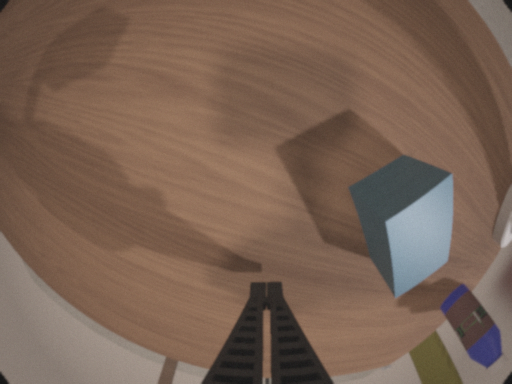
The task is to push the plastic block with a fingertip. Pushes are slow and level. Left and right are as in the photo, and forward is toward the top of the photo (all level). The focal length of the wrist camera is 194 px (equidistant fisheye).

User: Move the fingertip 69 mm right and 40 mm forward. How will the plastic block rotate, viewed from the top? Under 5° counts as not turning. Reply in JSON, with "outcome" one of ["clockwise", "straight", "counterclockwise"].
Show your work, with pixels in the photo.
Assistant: The push goes from (266, 285) to (393, 222).
In the photo, it goes mostly right.
The center of mass is at (405, 227). Projected to the push's height, it's at (397, 220).
The push's line passes through the center of mass.
Pushing right, through the center of mass, slides it with almost no turn.
Answer: {"outcome": "straight"}

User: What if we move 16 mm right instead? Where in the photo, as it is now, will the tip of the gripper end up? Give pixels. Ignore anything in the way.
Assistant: (294, 285)

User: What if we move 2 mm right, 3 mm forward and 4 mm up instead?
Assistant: (270, 287)
